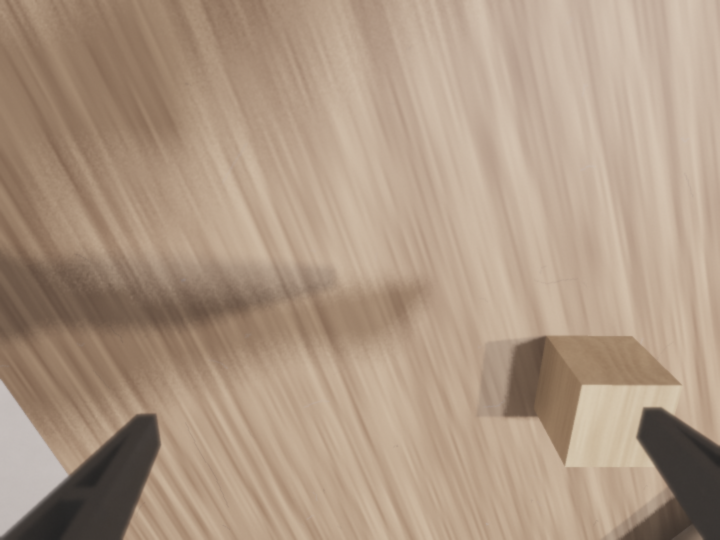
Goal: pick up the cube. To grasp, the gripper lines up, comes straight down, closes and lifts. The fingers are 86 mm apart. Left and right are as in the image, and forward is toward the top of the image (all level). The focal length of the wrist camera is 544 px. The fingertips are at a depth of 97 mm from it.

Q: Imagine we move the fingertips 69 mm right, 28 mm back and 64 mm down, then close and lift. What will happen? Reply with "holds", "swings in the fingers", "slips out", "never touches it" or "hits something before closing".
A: holds

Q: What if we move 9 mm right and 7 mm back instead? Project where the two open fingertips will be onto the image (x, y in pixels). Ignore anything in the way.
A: [214, 461] and [680, 454]

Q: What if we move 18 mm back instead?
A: [172, 508] and [621, 500]

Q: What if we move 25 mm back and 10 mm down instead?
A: [189, 496] and [594, 489]

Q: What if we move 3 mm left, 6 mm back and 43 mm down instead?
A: [202, 342] and [537, 339]

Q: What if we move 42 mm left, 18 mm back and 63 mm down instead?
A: [91, 345] and [384, 342]
